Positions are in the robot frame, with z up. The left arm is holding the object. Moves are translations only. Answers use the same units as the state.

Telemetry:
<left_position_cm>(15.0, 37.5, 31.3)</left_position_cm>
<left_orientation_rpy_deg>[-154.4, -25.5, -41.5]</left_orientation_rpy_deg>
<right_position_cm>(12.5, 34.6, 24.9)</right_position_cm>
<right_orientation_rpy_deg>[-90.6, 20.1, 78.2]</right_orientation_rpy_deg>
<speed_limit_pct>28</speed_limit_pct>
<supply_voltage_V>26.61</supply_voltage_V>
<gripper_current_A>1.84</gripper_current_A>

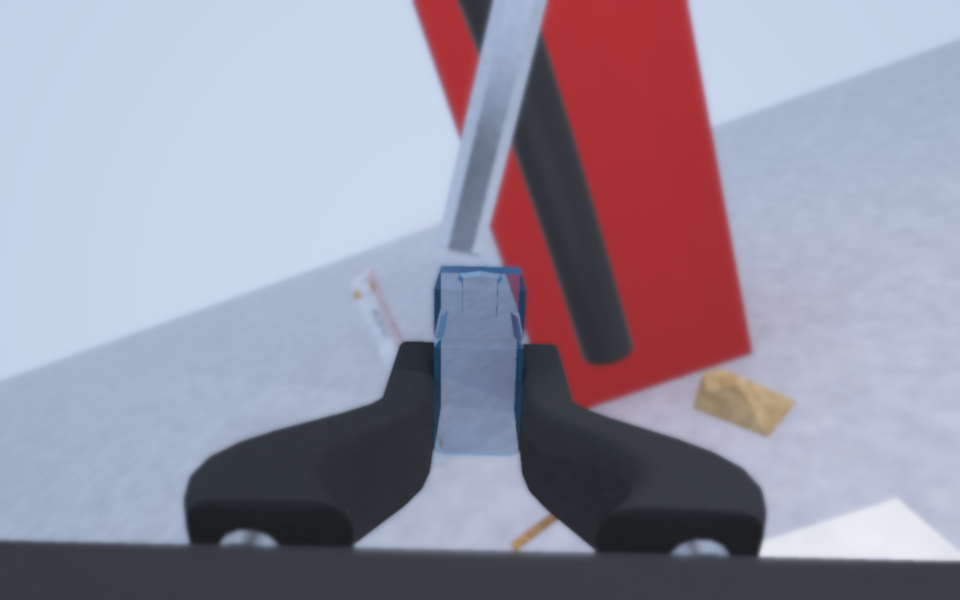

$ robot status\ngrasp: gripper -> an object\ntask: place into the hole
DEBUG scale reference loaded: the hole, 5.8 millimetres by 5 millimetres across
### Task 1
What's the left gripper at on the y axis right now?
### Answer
37.5

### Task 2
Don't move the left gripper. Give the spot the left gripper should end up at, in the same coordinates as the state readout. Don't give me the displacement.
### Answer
(15.0, 37.5, 31.3)

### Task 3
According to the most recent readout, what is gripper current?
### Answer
1.84 A
